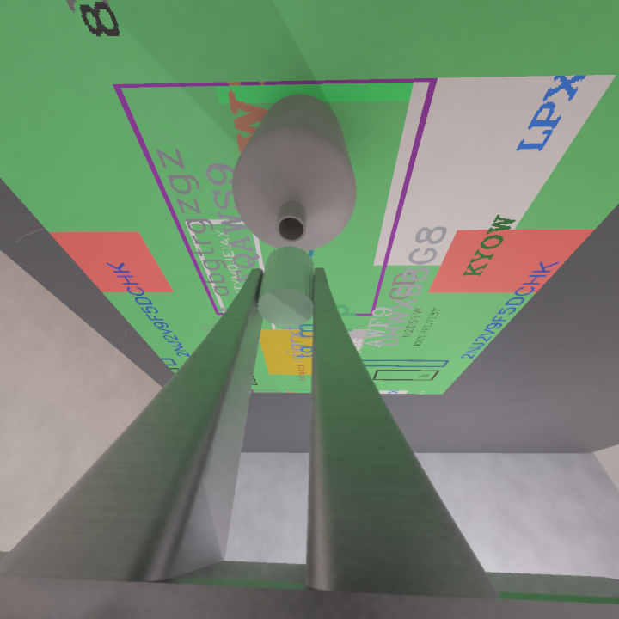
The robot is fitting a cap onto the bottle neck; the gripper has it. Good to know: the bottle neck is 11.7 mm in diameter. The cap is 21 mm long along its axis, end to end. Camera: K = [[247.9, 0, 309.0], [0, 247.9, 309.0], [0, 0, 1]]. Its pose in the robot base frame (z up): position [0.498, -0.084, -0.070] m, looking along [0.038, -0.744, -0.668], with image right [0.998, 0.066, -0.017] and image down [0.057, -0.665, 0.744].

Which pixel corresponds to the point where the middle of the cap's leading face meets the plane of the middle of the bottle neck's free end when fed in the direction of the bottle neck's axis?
(292,242)

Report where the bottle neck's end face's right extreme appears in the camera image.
(305,231)

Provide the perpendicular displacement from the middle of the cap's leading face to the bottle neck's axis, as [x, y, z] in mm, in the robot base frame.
[-0.8, 5.9, 0.0]

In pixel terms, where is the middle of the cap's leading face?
(290,266)

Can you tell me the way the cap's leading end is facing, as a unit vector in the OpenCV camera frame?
[0.00, -0.74, 0.68]

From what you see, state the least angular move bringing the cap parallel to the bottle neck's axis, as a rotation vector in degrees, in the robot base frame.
[1, -1, 0]

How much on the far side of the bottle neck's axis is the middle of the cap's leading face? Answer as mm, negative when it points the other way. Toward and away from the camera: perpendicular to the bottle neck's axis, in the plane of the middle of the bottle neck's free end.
+5.8

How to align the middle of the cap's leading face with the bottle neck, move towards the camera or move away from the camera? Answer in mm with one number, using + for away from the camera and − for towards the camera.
-5.8

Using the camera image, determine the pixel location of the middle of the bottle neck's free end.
(290,229)

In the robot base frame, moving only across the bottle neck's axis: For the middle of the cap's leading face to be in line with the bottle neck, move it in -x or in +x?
-x

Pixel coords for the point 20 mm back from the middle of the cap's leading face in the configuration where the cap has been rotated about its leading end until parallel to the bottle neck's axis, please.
(285,307)

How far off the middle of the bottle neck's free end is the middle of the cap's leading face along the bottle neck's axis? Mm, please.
15.3 mm

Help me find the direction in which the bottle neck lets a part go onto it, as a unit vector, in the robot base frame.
[0.00, 0.00, -1.00]

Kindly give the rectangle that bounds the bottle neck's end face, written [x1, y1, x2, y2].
[275, 214, 306, 242]

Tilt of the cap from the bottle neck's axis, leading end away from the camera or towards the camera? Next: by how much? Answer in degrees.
Away, 1°

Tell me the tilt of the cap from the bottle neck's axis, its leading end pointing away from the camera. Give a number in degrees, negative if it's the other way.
+1
